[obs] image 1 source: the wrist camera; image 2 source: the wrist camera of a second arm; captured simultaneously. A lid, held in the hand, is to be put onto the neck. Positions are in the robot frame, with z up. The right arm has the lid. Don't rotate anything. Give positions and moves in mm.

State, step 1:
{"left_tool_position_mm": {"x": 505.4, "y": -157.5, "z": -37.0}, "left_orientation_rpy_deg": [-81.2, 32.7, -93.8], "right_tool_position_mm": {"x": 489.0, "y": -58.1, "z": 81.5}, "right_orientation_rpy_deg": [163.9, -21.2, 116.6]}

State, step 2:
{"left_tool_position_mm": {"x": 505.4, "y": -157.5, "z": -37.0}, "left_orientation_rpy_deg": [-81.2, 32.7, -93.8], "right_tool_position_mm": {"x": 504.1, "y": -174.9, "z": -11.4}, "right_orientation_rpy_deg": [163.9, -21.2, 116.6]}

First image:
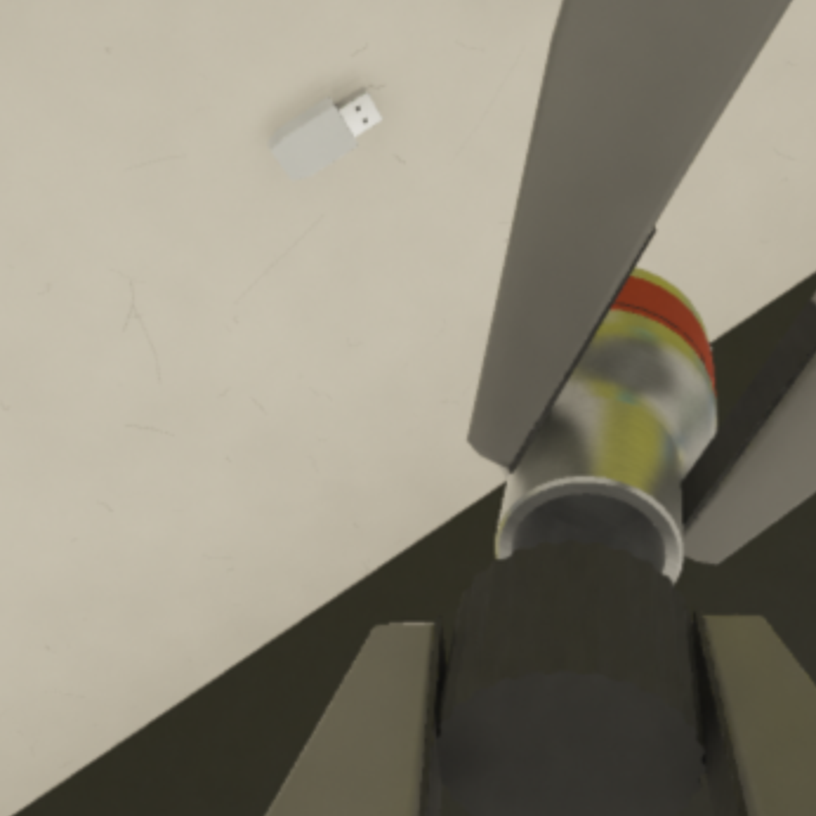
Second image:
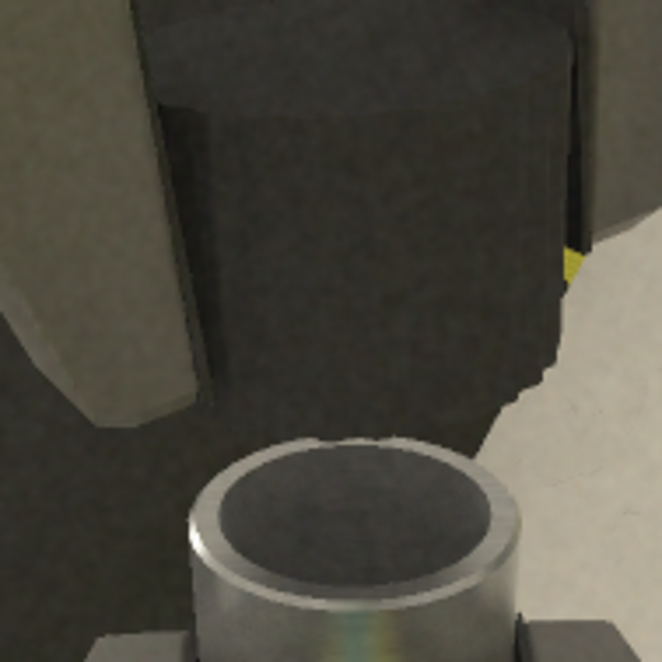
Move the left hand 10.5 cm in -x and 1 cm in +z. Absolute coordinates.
{"x": 400.4, "y": -157.5, "z": -27.0}
